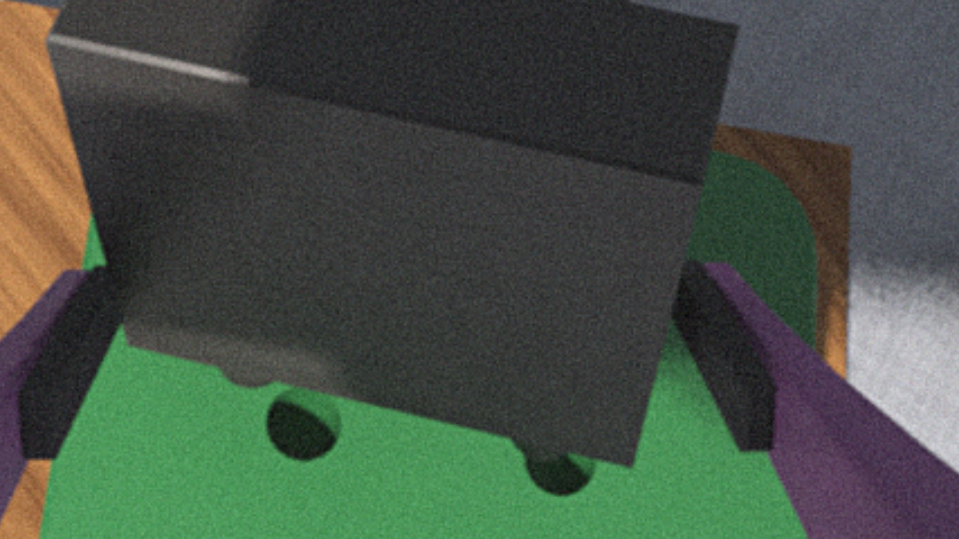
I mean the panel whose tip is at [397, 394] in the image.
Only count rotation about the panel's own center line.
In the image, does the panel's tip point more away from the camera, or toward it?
away
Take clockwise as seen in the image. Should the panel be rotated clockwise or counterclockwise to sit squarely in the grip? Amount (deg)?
16° counterclockwise
